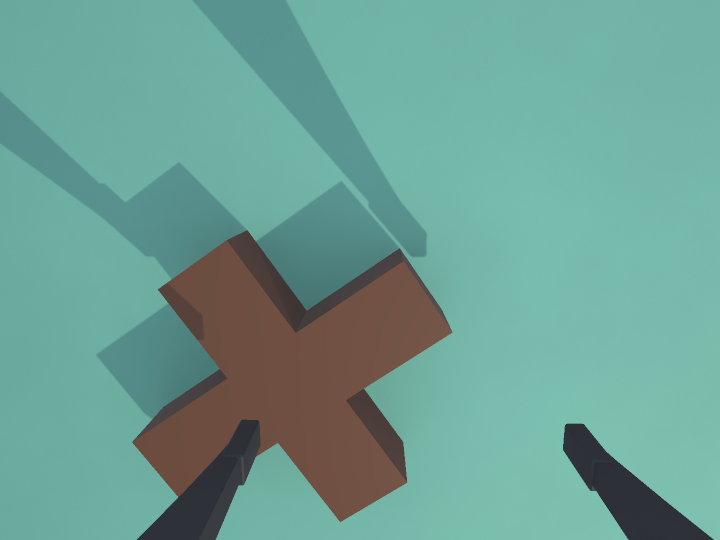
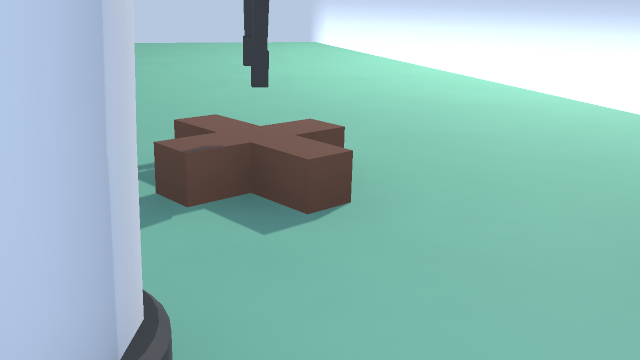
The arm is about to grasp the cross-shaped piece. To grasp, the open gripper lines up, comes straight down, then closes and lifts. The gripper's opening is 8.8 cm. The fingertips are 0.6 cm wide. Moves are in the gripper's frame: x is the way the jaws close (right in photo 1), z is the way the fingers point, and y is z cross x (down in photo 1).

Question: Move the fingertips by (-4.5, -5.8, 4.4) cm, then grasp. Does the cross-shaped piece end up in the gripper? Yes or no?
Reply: No

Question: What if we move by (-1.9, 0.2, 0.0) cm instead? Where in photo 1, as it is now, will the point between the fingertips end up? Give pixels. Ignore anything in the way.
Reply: (345, 441)

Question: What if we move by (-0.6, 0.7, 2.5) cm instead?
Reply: (387, 415)
